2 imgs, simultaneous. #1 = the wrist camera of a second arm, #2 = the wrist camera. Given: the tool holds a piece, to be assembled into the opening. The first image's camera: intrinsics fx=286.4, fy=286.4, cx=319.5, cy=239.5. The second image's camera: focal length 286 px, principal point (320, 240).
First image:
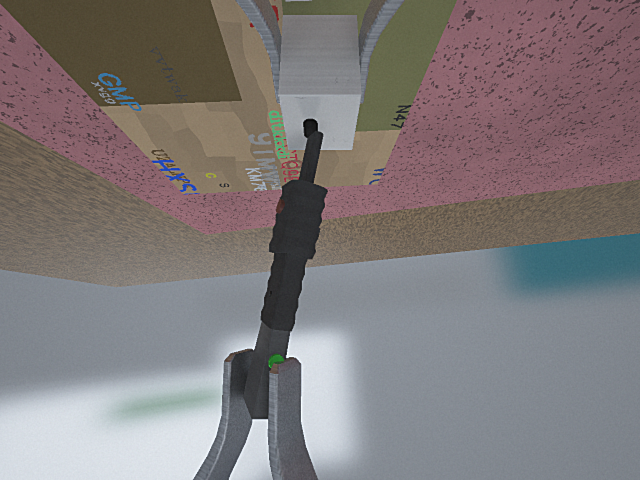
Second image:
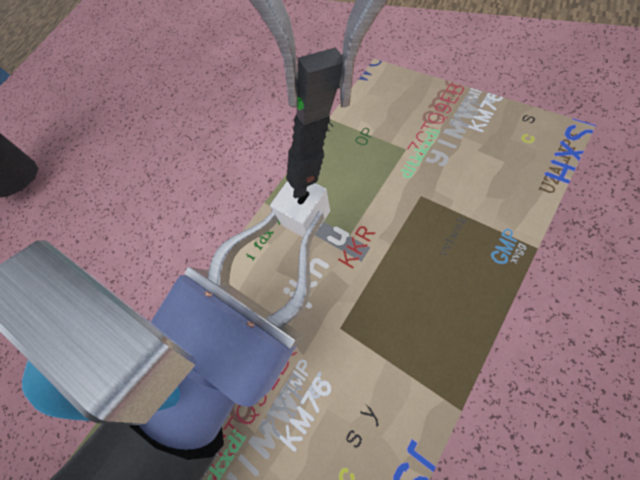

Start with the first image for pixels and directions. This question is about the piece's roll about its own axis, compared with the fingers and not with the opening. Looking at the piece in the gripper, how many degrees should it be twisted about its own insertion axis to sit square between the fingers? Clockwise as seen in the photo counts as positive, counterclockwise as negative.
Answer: 31.0°
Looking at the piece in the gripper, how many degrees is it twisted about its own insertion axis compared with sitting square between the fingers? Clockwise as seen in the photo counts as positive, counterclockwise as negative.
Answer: -31.0°
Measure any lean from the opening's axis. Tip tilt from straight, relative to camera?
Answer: 10.6° toward the camera.
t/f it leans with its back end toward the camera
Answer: false
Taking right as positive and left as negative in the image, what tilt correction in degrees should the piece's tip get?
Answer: -10.9°
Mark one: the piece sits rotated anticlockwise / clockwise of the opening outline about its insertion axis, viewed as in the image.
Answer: clockwise
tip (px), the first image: (315, 136)
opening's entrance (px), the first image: (310, 129)
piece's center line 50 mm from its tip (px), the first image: (285, 279)
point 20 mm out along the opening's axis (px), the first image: (310, 179)
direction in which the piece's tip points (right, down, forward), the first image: [0.19, -0.97, 0.13]
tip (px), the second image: (299, 194)
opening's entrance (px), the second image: (303, 197)
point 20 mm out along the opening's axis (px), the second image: (297, 181)
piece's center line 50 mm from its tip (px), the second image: (308, 139)
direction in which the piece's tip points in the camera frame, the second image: [-0.15, 0.36, 0.92]
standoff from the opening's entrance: 3.7 mm
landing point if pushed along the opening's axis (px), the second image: (300, 197)
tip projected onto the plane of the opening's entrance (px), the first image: (315, 127)
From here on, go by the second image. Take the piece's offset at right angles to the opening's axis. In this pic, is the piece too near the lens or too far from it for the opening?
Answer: Too far
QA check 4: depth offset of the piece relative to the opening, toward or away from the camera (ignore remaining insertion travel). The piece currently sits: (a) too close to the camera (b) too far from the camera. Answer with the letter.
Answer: b
